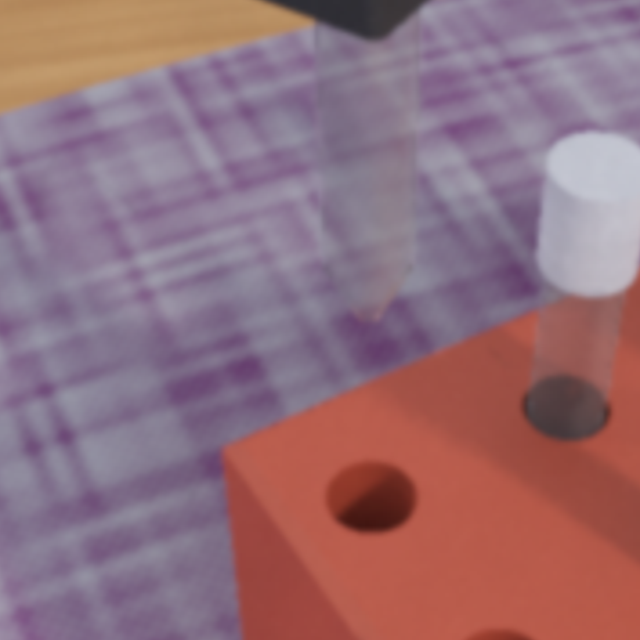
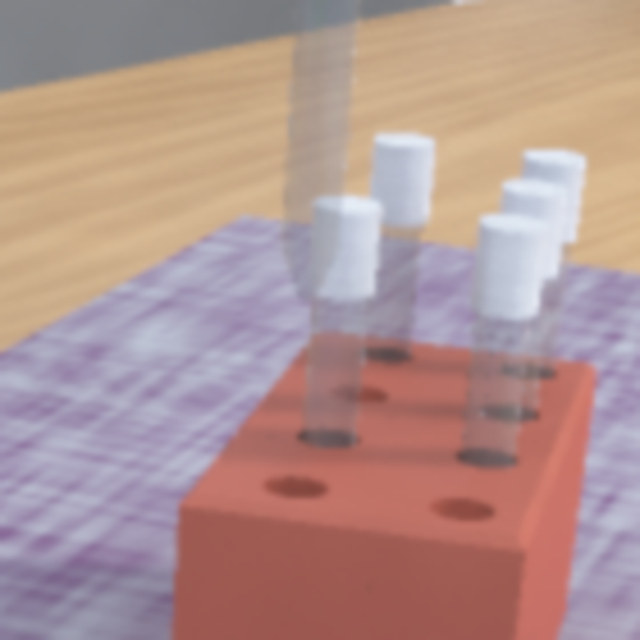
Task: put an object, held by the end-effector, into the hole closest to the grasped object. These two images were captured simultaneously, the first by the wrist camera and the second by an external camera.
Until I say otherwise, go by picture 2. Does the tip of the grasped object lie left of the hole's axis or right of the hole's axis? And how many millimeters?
0 mm

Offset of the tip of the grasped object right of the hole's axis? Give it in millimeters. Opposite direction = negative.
0

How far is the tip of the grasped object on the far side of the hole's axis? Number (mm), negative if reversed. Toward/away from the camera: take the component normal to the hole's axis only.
0
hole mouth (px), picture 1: [371, 497]
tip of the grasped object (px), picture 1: [368, 314]
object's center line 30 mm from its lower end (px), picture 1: [367, 74]
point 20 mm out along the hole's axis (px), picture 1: [372, 376]
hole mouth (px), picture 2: [295, 487]
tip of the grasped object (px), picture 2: [306, 299]
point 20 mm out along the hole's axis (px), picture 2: [305, 358]
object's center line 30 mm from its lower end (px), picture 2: [321, 86]
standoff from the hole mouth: 29 mm
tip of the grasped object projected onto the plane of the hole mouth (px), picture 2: [292, 487]
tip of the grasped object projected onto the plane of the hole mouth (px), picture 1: [367, 495]
